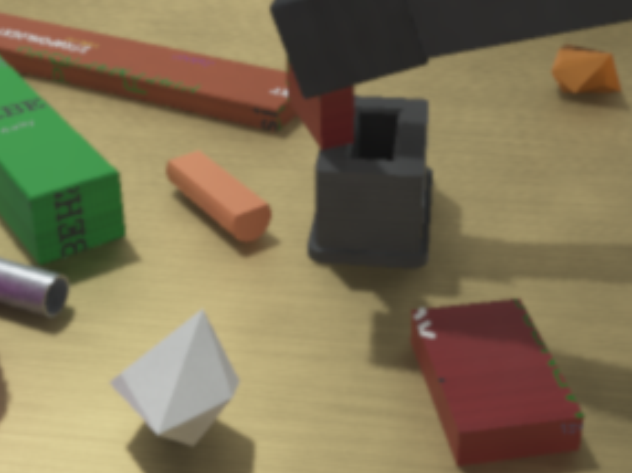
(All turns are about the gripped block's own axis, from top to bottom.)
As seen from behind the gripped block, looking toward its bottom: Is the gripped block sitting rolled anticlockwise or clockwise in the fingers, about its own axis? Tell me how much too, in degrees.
Anticlockwise, 28°
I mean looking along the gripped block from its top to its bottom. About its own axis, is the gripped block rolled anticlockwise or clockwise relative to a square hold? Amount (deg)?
Anticlockwise, 28°
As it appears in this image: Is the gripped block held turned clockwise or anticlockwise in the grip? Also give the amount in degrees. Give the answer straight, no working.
Anticlockwise, 28°
